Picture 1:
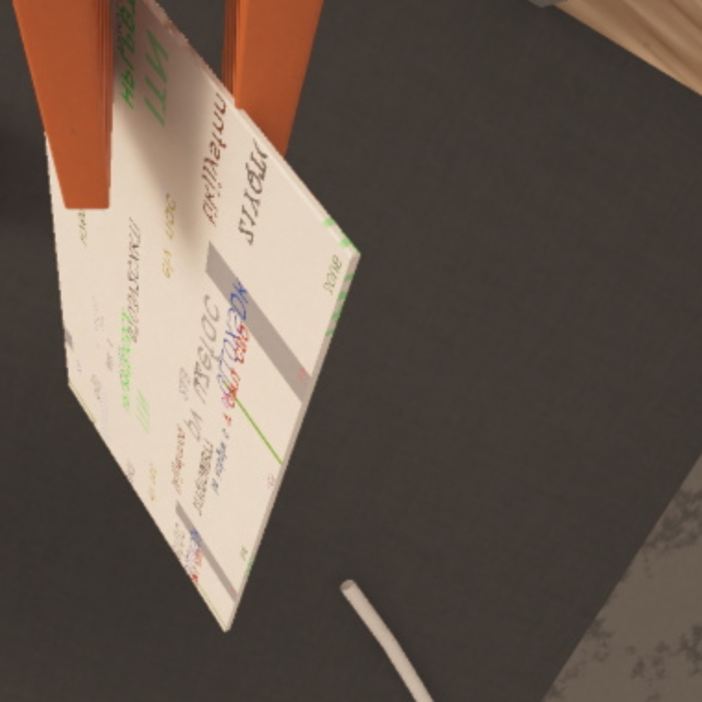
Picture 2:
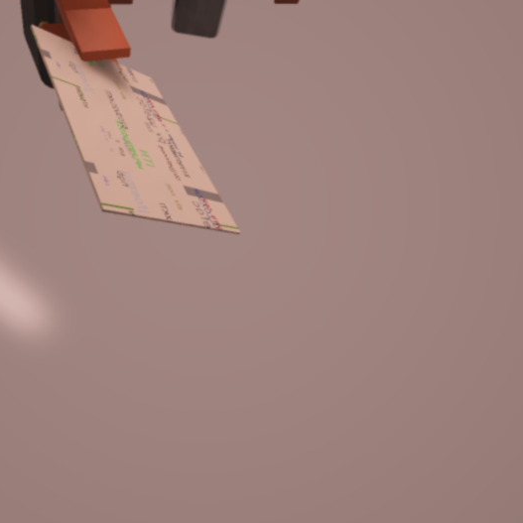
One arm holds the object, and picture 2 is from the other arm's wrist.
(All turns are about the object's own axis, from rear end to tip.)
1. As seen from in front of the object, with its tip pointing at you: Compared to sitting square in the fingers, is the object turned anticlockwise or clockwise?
clockwise

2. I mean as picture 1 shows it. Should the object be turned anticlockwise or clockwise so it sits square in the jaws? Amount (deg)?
clockwise, 30°

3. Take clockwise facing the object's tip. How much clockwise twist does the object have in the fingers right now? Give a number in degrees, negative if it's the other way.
30
